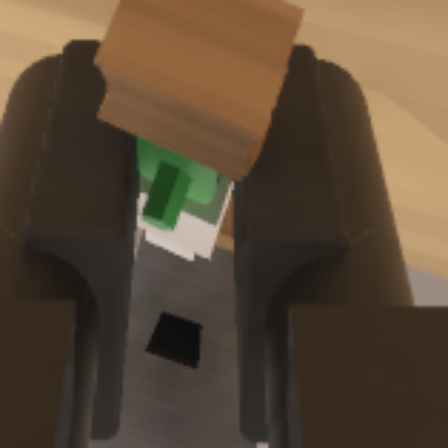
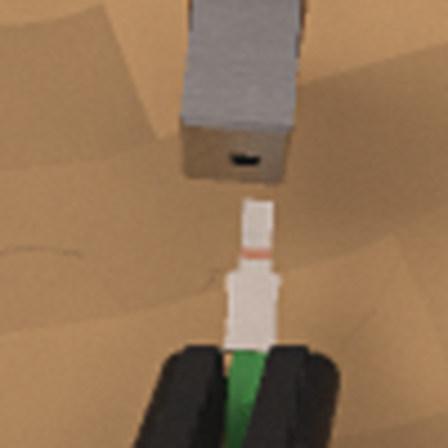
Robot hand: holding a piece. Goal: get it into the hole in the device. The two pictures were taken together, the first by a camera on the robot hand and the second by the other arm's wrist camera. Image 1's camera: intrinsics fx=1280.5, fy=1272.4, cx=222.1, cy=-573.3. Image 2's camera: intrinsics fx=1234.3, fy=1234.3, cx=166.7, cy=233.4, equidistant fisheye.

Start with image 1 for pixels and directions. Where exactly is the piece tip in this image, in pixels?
[175, 233]

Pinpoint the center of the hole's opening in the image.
[176, 339]

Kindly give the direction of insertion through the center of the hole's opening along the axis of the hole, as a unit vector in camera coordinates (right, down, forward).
[-0.04, 0.55, 0.84]

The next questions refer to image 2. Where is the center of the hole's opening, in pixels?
[244, 160]

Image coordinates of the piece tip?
[257, 203]

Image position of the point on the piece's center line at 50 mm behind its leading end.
[244, 424]

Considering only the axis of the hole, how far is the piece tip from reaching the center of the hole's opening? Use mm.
5 mm

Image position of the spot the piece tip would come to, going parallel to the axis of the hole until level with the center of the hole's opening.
[258, 183]

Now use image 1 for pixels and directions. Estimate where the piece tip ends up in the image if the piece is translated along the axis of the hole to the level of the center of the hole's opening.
[175, 233]

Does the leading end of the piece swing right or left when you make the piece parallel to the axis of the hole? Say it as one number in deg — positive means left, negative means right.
-1

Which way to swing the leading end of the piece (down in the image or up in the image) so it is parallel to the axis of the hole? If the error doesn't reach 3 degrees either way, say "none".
Up

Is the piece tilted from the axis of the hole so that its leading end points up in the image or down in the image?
Down

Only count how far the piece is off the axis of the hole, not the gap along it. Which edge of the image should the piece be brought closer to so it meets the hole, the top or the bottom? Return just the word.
bottom

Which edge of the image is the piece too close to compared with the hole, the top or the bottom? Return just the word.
top

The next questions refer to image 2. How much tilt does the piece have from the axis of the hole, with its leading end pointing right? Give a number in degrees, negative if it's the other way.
-2
